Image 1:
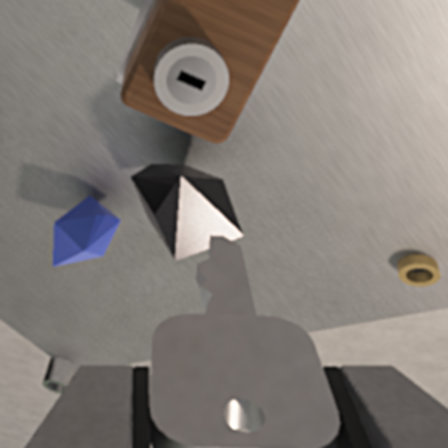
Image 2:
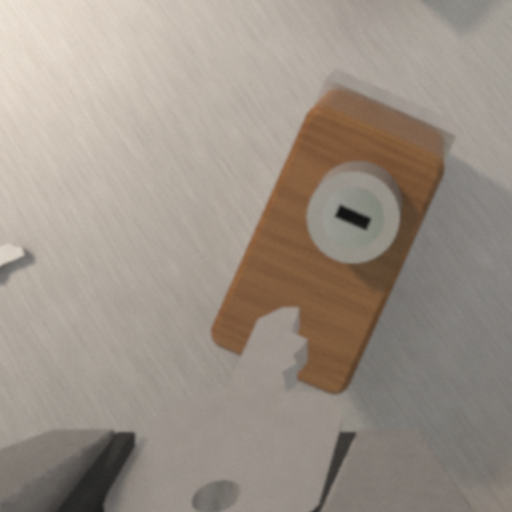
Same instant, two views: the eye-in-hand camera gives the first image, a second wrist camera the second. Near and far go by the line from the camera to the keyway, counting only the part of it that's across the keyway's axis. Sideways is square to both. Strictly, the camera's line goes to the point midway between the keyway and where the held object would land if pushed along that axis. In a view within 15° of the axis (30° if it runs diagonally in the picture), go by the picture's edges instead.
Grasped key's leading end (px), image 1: (215, 242)
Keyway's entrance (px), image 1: (191, 80)
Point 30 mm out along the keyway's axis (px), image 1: (200, 121)
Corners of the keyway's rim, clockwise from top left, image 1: (180, 69), (206, 81), (201, 91), (176, 79)
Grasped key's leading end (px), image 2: (290, 317)
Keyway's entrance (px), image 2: (353, 217)
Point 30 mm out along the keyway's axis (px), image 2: (331, 275)
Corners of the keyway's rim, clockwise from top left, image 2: (339, 204), (372, 218), (366, 230), (334, 216)
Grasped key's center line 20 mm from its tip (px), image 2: (256, 410)
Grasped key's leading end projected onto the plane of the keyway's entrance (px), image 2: (352, 179)
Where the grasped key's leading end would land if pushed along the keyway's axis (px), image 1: (191, 109)
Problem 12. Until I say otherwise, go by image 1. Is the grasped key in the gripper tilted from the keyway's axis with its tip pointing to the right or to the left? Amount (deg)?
Right, 1.1°
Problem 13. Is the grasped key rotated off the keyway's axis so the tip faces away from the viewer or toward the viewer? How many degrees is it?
Away, 1.8°
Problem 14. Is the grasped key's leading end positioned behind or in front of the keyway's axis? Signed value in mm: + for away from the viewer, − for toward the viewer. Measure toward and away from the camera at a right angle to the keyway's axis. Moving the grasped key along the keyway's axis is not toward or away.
7.9
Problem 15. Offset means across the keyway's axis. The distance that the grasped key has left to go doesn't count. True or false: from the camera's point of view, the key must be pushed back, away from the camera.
False
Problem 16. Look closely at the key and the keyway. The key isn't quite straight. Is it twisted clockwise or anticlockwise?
anticlockwise
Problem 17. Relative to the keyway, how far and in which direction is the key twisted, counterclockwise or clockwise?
It's twisted 24.1° counterclockwise.
